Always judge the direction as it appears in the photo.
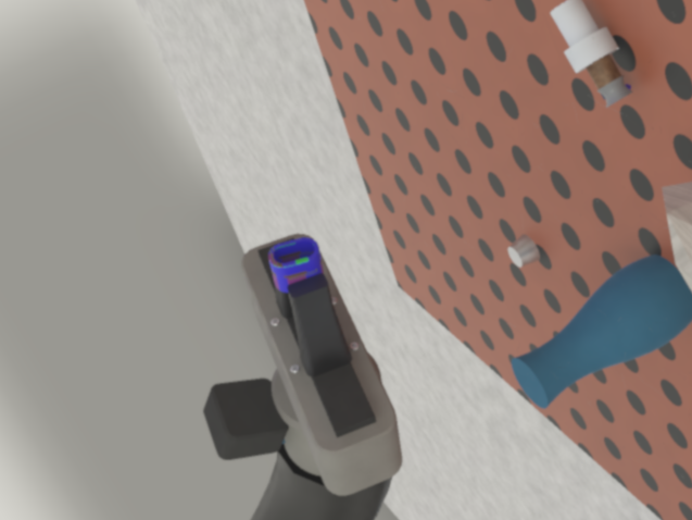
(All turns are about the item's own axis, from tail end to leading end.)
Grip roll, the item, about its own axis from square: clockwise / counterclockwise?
clockwise

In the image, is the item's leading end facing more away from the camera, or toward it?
toward

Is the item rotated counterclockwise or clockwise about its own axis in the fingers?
clockwise
